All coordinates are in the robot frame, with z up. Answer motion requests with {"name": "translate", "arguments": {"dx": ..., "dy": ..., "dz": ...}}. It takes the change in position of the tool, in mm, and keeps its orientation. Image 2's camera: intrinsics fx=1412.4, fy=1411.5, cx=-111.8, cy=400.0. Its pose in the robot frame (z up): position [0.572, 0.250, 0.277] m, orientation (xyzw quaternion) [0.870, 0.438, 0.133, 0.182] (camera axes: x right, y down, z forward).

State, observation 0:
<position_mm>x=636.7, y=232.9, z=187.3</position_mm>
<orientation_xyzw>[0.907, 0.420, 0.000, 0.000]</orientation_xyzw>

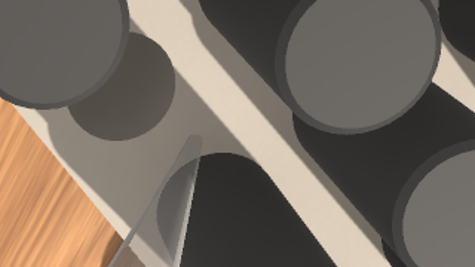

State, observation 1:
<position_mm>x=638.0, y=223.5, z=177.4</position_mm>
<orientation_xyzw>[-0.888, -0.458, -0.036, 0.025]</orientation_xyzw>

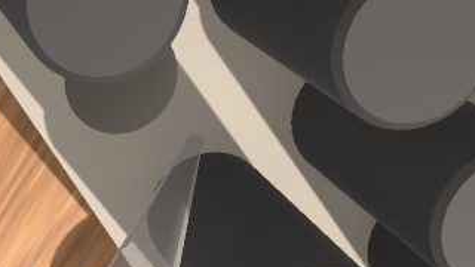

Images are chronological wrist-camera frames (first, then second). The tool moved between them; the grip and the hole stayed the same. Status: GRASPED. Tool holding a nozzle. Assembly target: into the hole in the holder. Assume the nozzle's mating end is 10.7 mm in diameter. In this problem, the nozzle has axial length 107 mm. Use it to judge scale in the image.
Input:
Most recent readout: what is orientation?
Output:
[-0.888, -0.458, -0.036, 0.025]
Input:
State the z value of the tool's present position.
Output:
177.4 mm
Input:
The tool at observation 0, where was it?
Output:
x=636.7, y=232.9, z=187.3
